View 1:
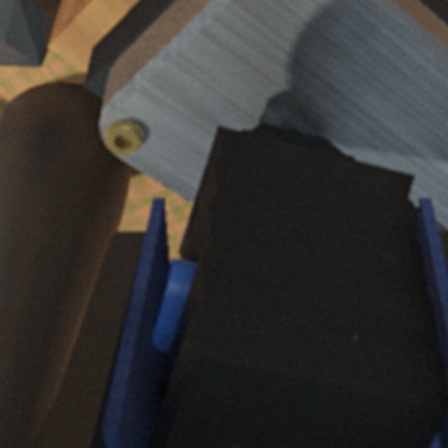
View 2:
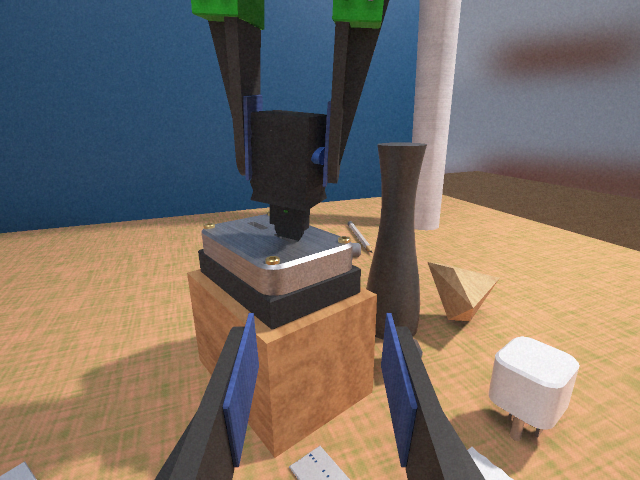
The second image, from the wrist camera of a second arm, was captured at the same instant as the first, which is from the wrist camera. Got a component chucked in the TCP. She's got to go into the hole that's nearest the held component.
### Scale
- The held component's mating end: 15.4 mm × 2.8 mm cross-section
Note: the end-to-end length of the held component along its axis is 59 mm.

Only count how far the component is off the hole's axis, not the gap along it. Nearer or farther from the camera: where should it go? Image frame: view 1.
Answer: farther
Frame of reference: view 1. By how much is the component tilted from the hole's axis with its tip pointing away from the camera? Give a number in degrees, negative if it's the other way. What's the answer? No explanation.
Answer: 5
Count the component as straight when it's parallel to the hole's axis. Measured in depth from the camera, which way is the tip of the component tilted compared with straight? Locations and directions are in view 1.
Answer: Away from the camera
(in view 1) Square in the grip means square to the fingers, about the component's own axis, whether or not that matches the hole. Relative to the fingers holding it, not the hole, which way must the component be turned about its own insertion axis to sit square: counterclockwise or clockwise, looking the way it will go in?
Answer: Counterclockwise
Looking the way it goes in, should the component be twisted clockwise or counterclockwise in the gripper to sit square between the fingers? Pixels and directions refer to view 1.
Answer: It should be twisted counterclockwise in the gripper.
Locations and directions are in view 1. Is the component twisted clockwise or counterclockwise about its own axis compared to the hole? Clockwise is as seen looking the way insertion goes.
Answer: Counterclockwise
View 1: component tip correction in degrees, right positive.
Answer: -4
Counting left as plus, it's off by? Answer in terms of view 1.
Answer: 2 mm
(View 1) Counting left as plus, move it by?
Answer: -2 mm
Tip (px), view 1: [293, 135]
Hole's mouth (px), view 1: [303, 139]
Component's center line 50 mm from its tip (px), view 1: [294, 385]
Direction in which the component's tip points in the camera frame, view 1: [0.00, -0.45, 0.89]
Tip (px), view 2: [288, 237]
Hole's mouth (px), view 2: [286, 237]
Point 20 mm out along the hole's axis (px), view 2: [284, 198]
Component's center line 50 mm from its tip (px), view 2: [291, 133]
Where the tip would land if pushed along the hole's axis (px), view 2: [288, 238]
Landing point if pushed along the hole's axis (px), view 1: [293, 133]
